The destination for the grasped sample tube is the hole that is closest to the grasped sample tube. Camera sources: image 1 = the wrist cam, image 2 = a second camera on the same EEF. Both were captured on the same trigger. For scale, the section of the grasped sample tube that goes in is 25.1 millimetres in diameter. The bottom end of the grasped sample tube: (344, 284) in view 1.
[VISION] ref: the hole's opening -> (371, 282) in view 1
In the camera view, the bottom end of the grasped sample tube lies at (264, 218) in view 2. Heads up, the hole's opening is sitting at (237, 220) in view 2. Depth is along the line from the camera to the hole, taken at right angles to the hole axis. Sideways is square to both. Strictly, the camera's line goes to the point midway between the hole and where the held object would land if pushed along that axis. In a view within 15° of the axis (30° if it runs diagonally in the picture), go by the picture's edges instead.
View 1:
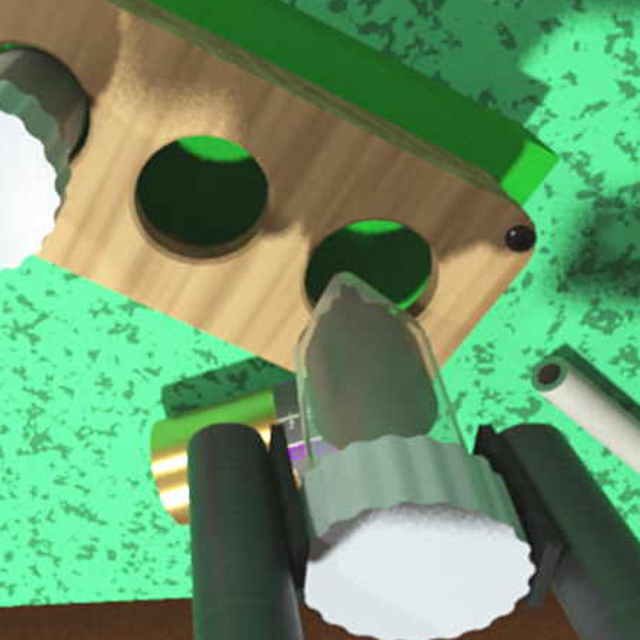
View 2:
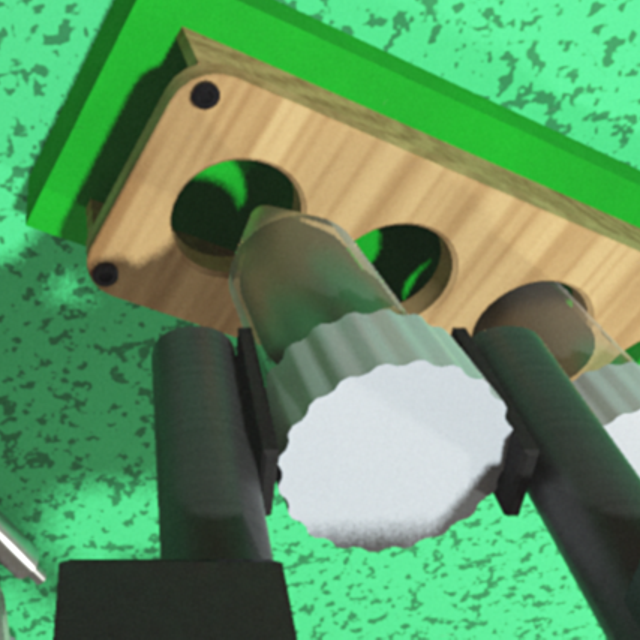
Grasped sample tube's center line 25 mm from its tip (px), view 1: (363, 363)
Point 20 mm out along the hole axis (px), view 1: (391, 335)
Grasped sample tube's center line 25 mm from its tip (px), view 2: (298, 282)
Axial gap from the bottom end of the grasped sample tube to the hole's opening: 0.04 cm
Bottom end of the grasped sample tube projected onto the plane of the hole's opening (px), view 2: (263, 217)
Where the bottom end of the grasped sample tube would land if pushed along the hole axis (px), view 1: (344, 283)
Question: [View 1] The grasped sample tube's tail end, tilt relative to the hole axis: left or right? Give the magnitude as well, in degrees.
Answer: 2° left
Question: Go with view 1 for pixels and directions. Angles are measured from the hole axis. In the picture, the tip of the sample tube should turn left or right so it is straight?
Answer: left
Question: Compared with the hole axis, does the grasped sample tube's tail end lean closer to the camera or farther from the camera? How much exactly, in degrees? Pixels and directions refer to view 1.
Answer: 5° farther
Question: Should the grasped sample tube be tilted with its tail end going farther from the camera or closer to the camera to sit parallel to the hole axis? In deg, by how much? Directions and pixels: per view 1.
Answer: 5° closer
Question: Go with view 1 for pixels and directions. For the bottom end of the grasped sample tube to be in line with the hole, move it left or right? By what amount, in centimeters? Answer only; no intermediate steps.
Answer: 0.56 cm right
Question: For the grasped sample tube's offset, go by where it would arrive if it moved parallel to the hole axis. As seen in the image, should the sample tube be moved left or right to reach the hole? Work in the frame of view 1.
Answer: Right
